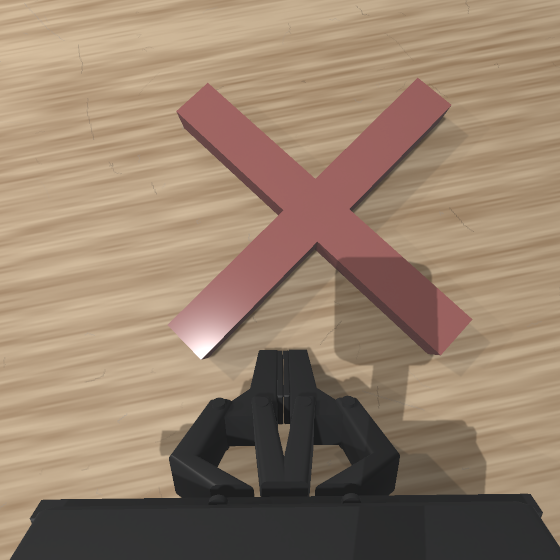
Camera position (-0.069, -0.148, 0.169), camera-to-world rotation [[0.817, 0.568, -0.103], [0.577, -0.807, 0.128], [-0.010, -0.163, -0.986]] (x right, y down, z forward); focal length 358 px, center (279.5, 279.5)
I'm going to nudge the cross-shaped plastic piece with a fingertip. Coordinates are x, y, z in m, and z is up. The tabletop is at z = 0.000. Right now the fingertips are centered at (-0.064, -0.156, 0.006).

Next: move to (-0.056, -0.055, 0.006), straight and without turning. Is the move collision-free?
No.
